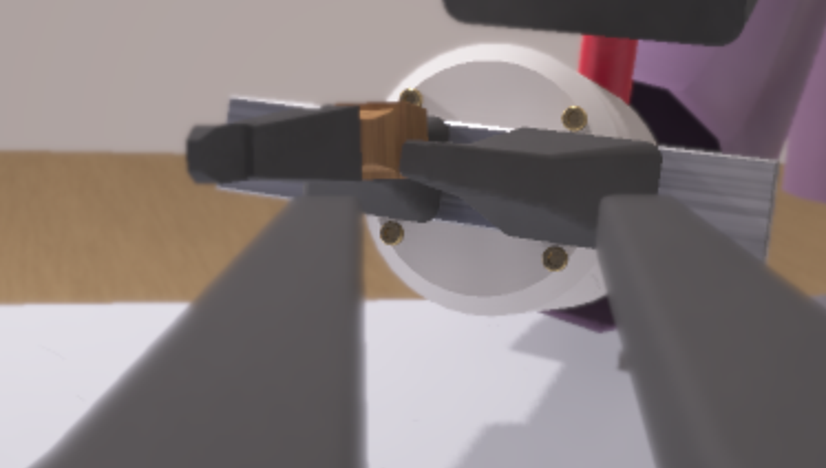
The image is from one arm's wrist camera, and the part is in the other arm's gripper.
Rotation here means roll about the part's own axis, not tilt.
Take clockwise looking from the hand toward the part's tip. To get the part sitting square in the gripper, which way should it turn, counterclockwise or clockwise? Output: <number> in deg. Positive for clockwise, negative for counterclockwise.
-8.0
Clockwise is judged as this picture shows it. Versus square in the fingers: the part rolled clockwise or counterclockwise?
Counterclockwise
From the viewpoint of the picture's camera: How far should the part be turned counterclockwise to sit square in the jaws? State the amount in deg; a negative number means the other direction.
-8.0
